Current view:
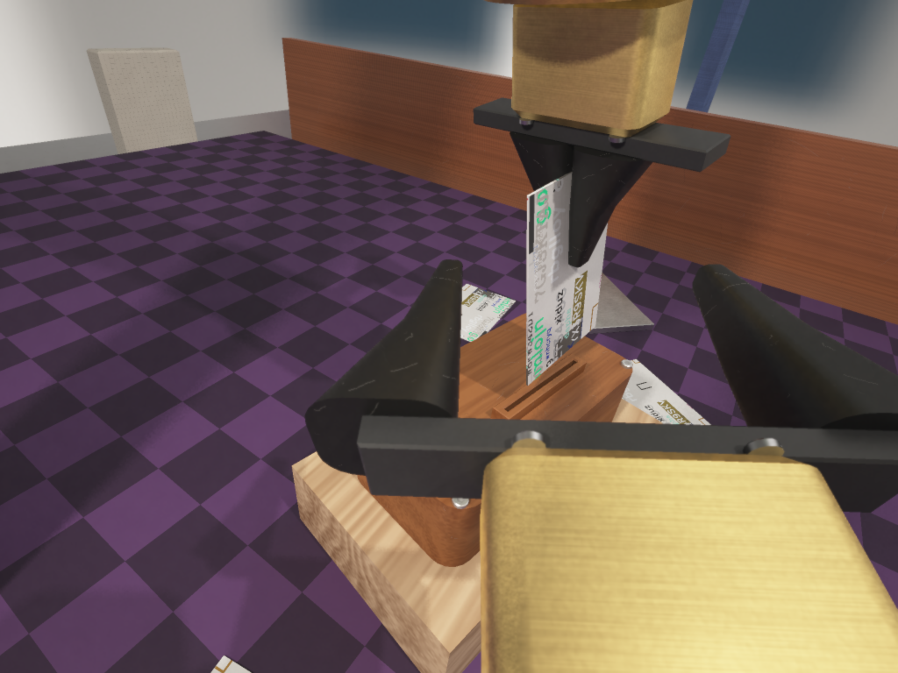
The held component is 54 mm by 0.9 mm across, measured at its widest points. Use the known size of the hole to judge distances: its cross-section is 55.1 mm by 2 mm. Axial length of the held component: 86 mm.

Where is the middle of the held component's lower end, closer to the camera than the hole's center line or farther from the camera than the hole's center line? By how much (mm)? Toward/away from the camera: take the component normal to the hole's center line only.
8 mm farther
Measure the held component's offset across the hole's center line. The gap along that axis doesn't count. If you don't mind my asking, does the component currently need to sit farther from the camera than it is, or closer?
closer
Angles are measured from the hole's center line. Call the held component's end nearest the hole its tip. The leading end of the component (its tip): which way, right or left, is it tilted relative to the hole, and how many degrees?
Right, 9°
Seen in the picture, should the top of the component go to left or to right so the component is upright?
right
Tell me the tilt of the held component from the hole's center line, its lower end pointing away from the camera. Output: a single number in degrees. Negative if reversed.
6
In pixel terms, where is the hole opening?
(543, 382)
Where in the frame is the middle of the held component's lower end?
(562, 354)
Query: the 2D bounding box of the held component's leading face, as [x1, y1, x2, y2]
[528, 327, 593, 384]
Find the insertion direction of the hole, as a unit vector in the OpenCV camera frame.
[-0.09, 0.81, 0.58]
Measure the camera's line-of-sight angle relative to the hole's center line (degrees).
51
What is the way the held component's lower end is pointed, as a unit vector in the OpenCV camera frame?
[0.10, 0.78, 0.62]
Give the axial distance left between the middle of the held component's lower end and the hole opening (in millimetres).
13
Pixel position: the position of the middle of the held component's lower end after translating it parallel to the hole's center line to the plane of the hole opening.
(556, 375)
